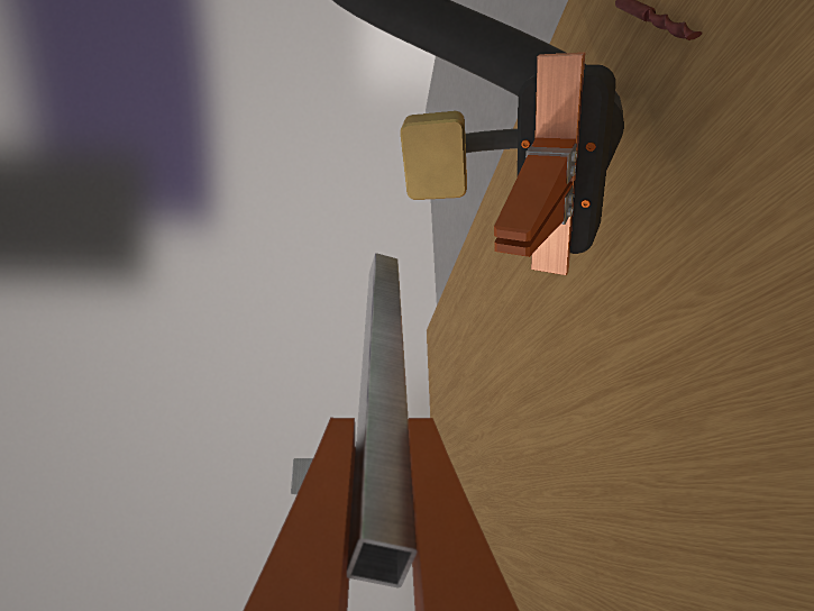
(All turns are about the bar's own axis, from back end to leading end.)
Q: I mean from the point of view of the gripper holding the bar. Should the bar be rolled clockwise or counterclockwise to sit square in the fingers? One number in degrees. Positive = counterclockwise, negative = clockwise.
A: 16
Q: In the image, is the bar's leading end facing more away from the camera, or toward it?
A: Away
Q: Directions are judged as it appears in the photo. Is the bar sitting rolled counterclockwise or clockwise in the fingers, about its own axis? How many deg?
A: Clockwise, 16°
